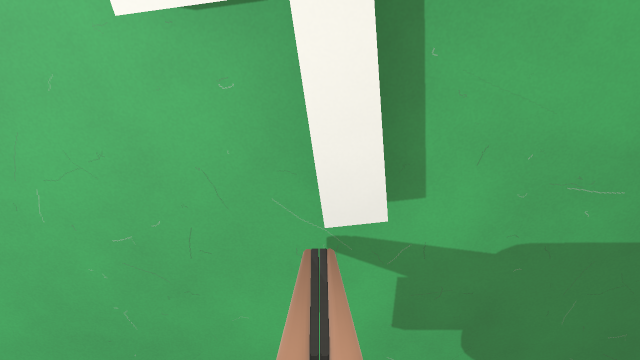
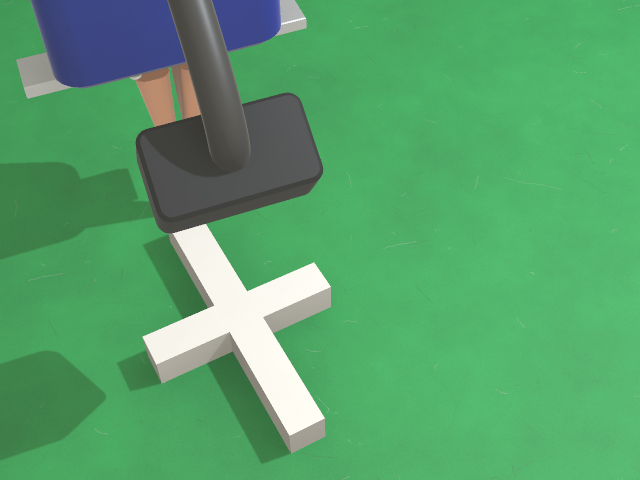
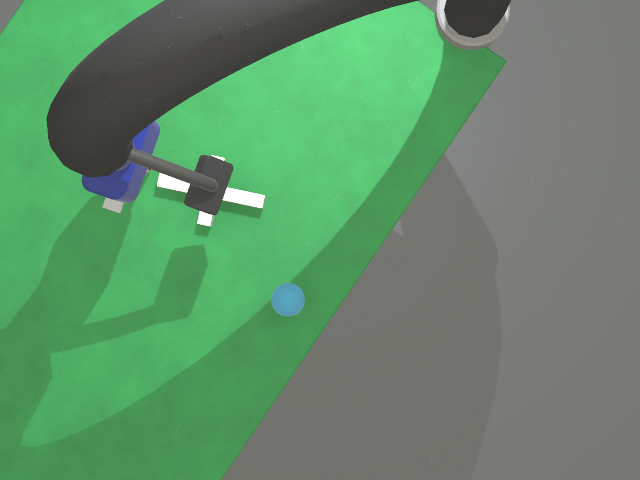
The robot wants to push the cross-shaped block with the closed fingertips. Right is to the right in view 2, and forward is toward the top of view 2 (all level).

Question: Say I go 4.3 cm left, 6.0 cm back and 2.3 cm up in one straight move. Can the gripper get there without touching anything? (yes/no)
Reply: yes
